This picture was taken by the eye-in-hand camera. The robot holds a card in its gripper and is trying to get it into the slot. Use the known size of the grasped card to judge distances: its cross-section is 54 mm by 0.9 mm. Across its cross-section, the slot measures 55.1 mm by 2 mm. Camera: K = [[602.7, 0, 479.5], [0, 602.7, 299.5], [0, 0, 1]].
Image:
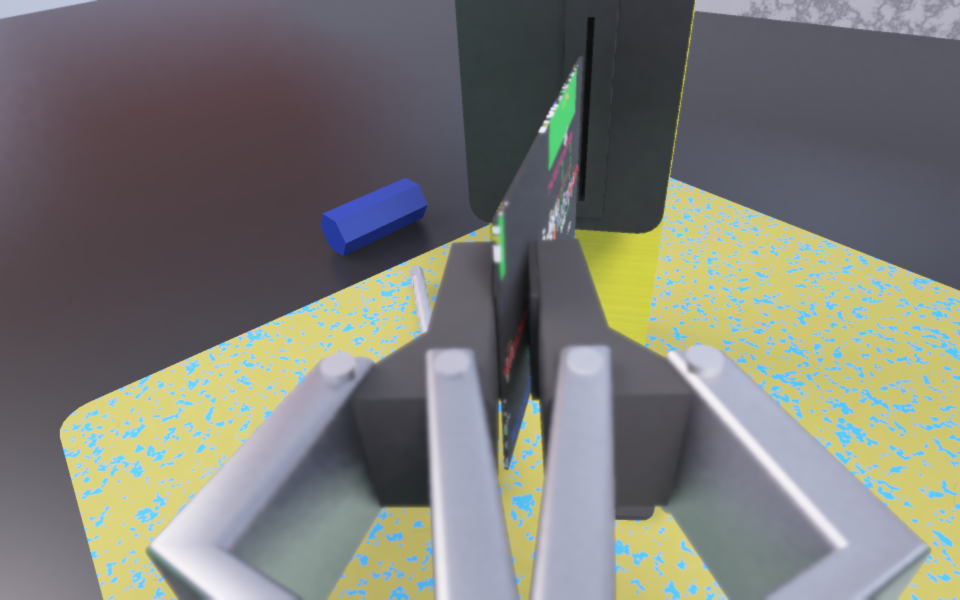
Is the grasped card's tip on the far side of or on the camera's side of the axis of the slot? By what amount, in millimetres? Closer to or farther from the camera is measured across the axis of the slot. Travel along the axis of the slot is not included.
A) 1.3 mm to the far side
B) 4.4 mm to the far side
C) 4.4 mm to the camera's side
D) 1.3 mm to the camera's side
B
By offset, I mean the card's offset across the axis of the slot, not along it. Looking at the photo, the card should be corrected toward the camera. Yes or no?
Yes
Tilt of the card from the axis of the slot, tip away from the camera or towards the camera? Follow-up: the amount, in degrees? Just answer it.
Away, 1 deg
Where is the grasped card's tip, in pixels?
[576, 158]
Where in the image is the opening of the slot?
[585, 117]
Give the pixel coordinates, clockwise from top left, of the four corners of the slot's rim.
[587, 18], [594, 18], [584, 200], [578, 199]
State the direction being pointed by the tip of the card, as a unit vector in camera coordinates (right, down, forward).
[0.27, -0.58, 0.77]
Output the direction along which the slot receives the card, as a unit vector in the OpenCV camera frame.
[0.23, -0.60, 0.77]
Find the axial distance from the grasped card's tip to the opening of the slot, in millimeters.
19.2 mm
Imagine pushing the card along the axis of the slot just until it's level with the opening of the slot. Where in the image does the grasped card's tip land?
[583, 132]
